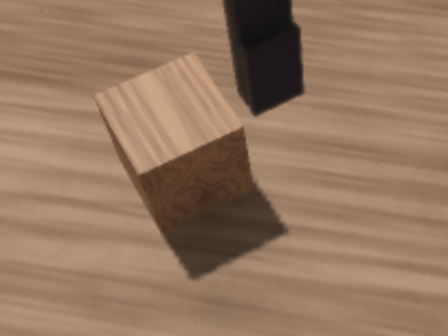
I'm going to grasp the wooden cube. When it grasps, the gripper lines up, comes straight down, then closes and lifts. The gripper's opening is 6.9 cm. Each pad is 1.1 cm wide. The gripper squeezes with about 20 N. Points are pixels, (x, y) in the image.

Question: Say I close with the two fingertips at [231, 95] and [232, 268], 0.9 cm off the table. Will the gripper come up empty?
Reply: Yes.
